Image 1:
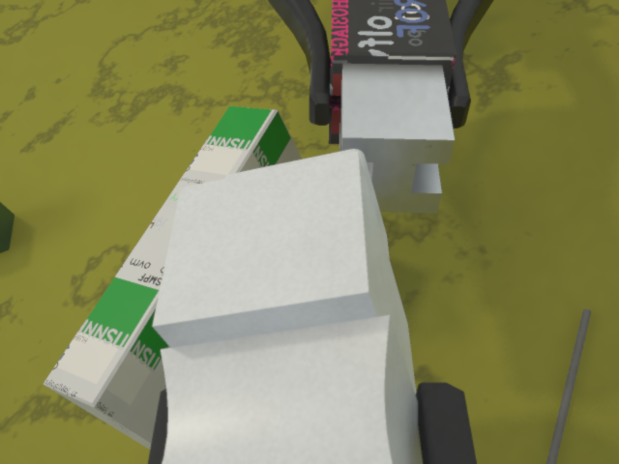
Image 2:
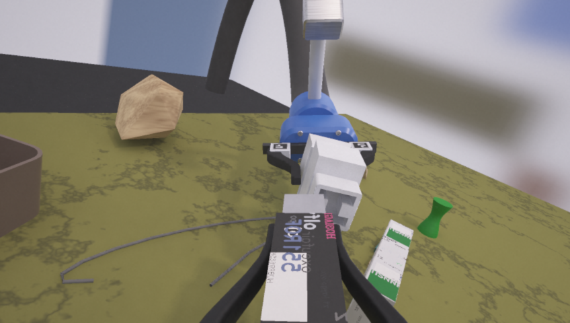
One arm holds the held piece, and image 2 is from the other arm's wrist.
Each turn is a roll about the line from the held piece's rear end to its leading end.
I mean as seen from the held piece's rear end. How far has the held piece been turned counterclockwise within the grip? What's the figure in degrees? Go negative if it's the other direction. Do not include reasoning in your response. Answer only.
15.4
